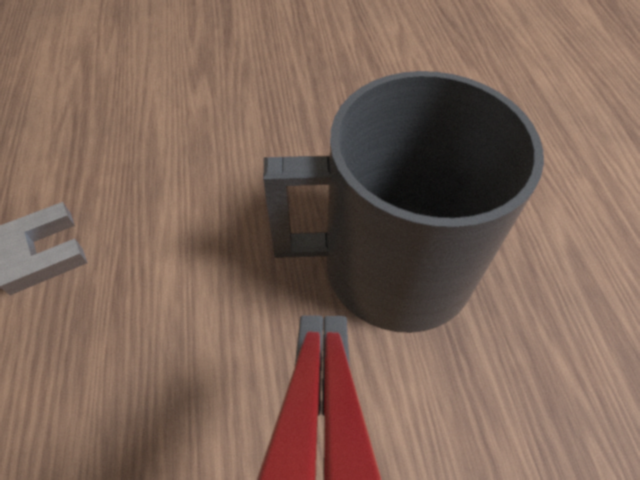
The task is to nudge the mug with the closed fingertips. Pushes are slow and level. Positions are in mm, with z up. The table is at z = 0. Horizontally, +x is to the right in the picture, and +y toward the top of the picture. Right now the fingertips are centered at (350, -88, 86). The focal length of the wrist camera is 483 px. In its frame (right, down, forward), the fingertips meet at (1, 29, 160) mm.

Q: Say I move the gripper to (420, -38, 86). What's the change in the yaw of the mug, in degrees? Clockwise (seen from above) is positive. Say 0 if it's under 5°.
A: -29

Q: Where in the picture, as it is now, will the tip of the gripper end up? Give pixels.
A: (501, 208)

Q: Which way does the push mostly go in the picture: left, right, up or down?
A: right

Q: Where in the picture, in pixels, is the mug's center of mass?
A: (400, 221)

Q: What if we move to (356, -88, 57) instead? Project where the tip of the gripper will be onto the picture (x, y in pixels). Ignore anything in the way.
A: (337, 357)

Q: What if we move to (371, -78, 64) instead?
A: (375, 327)

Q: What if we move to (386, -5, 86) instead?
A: (405, 145)

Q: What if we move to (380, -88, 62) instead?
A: (402, 353)

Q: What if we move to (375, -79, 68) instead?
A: (387, 325)

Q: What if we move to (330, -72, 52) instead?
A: (272, 322)

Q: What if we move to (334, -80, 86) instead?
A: (275, 307)

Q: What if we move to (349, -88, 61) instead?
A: (317, 354)
